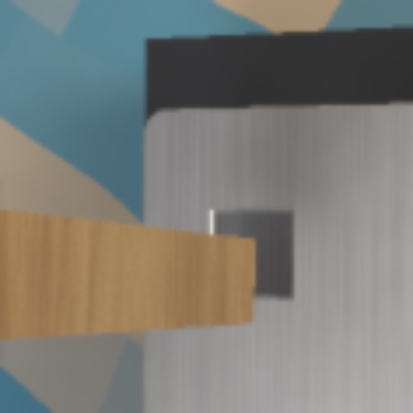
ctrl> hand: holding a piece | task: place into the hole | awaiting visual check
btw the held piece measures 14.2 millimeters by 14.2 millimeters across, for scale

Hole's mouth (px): (251, 254)
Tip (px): (216, 280)
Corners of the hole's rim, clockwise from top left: (212, 211), (290, 212), (290, 297), (212, 295)
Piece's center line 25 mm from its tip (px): (148, 278)
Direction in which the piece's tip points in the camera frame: [0.33, 0.08, 0.94]
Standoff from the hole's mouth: 24.9 mm
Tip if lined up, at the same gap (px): (195, 261)
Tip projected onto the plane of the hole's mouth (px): (269, 270)

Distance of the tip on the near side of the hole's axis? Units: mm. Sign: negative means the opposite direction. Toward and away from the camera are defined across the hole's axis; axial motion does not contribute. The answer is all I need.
3.3

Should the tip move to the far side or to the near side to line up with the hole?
Far side

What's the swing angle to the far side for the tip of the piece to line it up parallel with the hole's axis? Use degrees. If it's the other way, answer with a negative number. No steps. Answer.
-1

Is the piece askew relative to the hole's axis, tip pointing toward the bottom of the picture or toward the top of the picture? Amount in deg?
5° down

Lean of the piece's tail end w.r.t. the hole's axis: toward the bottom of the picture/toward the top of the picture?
Up
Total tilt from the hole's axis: 5°
